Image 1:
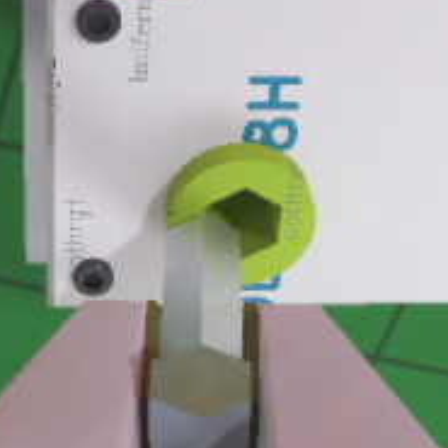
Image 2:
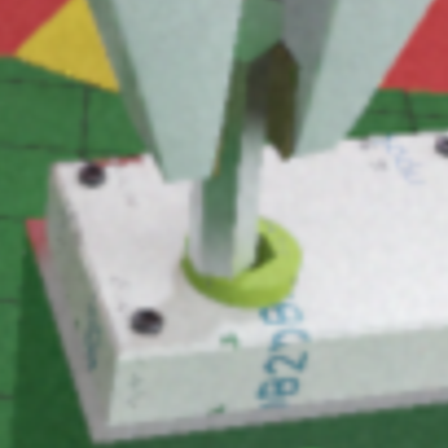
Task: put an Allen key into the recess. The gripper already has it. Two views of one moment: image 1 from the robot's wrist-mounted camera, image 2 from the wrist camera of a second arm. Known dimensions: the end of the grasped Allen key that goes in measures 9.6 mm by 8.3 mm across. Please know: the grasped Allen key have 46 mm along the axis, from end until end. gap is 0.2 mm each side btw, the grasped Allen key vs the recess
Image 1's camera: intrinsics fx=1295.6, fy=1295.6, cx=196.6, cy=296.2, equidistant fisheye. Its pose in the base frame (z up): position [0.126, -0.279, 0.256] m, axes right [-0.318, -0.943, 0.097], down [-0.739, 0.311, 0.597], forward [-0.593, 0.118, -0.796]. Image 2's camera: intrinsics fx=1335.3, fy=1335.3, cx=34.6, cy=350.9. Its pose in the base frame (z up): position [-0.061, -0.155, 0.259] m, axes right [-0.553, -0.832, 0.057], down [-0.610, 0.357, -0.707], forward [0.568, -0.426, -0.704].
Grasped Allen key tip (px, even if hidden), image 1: (203, 245)
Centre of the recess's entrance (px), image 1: (242, 225)
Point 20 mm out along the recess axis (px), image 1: (266, 333)
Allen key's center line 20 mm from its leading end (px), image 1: (200, 354)
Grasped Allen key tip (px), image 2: (220, 259)
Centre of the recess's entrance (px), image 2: (243, 248)
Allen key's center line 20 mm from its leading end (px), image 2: (227, 147)
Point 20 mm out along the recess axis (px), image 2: (268, 136)
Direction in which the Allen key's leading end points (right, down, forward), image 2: [0.05, 0.69, 0.72]
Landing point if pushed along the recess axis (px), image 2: (219, 262)
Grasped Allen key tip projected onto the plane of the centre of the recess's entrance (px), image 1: (202, 243)
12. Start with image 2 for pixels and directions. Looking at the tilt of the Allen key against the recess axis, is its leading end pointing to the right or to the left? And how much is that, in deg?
Right, 6°
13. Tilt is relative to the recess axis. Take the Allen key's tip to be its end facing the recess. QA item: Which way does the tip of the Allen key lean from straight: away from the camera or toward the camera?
The tip leans 3° away from the camera.
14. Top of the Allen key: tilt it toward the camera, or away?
Away
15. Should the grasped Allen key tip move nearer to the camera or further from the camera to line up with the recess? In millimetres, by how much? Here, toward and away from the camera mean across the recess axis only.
Further, 4.1 mm
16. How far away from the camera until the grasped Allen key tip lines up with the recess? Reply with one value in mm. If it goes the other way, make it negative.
4.1
